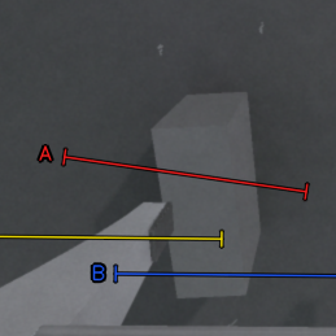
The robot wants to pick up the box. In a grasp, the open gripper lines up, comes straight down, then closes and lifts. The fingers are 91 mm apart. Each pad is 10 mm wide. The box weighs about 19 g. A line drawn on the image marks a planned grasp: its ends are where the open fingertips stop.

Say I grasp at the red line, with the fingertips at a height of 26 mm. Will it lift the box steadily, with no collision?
Yes
